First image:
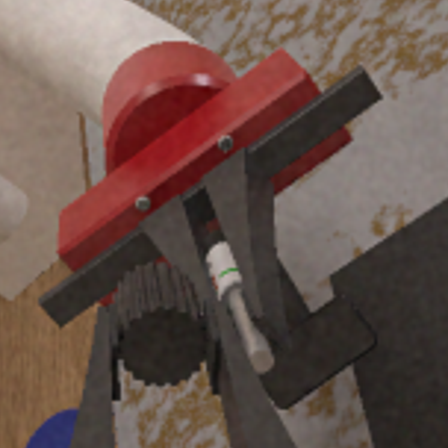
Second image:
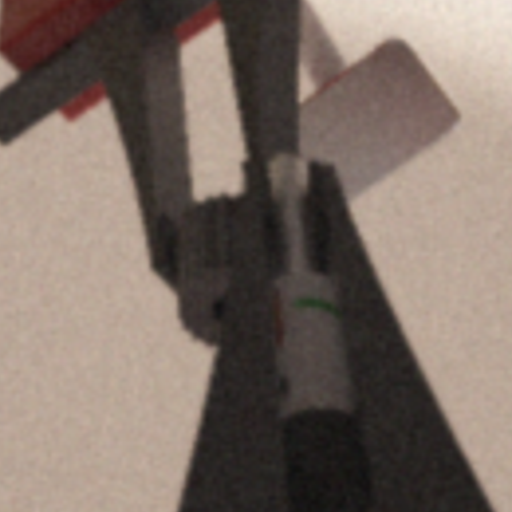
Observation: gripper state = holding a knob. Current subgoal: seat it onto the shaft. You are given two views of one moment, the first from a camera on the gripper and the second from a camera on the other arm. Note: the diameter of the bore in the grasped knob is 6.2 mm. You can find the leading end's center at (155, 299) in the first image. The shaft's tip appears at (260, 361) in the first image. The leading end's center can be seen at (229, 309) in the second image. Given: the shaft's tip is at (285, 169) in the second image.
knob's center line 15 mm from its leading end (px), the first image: (160, 330)
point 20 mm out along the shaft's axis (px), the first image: (277, 408)
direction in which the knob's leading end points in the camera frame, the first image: [-0.07, -0.38, 0.92]
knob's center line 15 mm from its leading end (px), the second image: (228, 257)
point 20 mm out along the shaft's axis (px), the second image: (278, 108)
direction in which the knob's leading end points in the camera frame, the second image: [0.02, 0.50, -0.87]
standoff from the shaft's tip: 0.2 mm
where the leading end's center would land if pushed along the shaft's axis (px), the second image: (229, 310)
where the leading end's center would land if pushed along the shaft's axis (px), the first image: (154, 298)

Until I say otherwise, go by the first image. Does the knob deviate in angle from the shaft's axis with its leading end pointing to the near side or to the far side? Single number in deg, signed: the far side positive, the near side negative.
0

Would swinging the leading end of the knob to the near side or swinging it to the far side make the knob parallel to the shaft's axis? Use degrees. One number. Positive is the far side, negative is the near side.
0

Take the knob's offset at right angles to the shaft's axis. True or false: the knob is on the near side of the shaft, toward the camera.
True

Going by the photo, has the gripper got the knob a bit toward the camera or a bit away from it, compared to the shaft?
A bit toward the camera, 21.9 mm.

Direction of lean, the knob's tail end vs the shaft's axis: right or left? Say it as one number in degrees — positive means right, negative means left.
+1
